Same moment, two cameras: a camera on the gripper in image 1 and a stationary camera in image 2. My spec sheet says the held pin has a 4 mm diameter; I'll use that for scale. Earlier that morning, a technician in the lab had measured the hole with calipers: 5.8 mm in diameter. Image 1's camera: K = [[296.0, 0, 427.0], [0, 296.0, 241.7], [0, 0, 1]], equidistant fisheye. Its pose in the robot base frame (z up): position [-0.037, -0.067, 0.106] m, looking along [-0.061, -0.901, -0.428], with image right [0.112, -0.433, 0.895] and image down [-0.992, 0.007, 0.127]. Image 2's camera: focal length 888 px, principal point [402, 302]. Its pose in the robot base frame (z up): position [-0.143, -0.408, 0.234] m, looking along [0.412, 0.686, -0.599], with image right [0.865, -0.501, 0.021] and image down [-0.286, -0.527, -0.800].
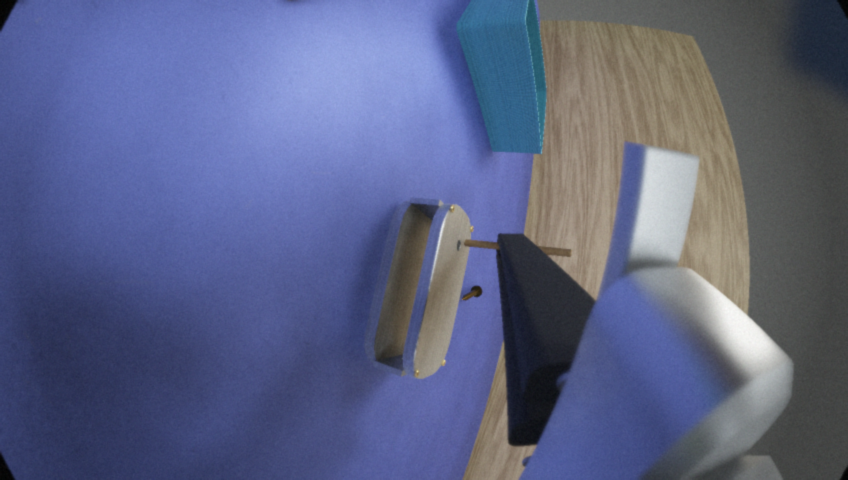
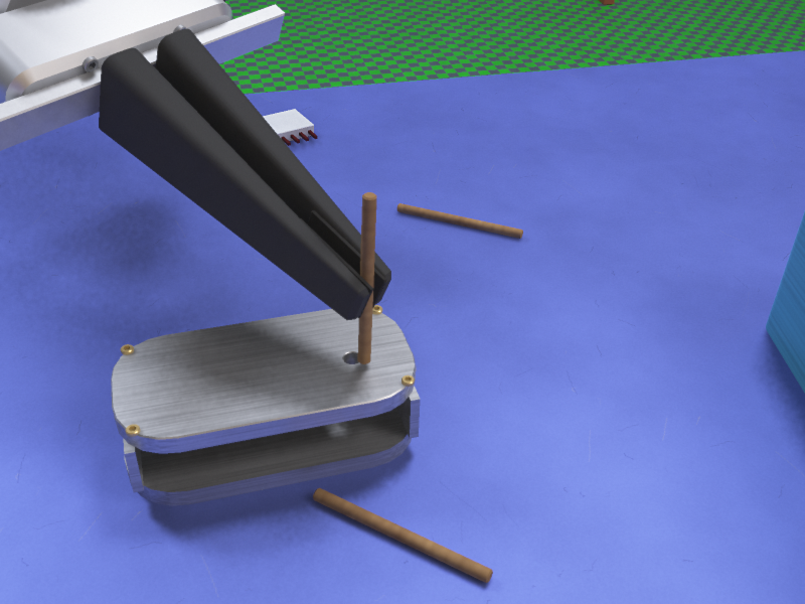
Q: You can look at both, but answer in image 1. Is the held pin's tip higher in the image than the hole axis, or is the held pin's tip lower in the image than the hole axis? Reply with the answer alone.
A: higher

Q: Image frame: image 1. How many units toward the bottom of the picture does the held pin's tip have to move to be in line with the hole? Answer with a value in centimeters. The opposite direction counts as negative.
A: 0.19

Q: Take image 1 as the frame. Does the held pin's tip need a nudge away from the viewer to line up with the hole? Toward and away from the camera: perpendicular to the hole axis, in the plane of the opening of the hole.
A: no

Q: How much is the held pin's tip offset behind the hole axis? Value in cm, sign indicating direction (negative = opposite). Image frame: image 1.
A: 0.49

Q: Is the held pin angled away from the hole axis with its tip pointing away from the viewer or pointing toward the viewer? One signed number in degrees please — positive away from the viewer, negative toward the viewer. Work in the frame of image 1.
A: 0
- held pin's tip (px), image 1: [465, 242]
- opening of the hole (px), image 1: [458, 245]
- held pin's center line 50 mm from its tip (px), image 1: [555, 251]
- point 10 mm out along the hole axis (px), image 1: [476, 247]
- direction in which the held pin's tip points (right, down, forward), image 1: [-0.90, -0.09, 0.43]
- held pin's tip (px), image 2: [364, 361]
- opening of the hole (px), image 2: [352, 357]
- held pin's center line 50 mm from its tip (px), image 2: [368, 221]
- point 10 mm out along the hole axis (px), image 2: [351, 333]
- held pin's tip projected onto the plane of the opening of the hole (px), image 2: [364, 365]
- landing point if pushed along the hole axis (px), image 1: [462, 242]
